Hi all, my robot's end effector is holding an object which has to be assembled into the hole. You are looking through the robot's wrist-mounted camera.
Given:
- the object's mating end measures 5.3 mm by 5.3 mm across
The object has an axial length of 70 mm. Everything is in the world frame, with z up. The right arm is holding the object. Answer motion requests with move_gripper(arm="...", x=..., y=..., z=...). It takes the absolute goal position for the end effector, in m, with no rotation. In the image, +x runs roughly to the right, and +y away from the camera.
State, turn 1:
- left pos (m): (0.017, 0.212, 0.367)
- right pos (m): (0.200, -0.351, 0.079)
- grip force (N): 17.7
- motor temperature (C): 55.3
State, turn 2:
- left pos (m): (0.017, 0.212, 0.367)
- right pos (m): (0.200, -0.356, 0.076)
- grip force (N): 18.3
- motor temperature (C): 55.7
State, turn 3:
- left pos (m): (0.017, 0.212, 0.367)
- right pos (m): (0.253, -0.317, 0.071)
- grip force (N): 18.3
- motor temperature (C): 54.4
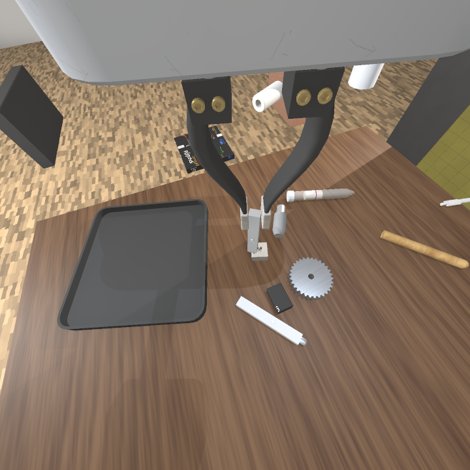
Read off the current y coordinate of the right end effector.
-0.317

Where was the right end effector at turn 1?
(0.200, -0.351, 0.079)

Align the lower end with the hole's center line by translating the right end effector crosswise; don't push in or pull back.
move_gripper(arm="right", x=0.261, y=-0.314, z=0.071)
